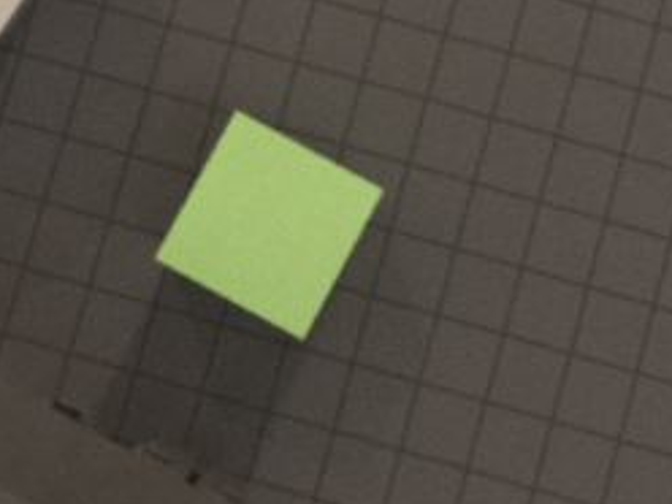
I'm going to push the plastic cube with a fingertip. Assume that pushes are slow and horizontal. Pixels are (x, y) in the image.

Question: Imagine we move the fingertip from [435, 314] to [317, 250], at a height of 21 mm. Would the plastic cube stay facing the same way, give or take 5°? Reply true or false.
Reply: true
